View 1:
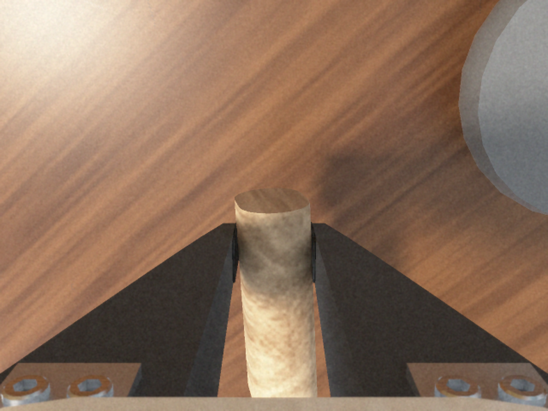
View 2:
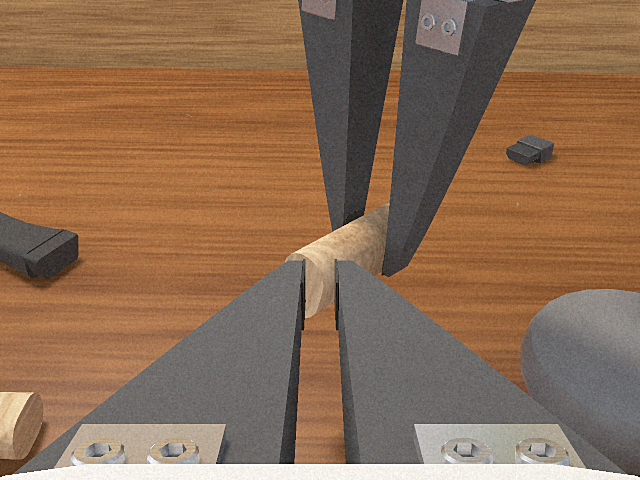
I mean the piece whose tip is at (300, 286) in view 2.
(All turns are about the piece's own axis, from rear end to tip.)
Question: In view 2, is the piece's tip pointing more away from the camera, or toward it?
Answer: Toward
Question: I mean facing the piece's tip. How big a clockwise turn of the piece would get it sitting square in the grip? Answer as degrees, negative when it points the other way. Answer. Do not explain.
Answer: -12
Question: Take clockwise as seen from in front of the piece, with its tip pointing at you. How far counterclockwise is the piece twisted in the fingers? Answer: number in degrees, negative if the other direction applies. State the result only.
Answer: -12
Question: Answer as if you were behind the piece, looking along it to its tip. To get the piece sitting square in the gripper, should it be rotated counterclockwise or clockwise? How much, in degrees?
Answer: 12° clockwise
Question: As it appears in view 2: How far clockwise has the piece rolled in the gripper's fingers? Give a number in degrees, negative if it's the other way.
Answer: +12
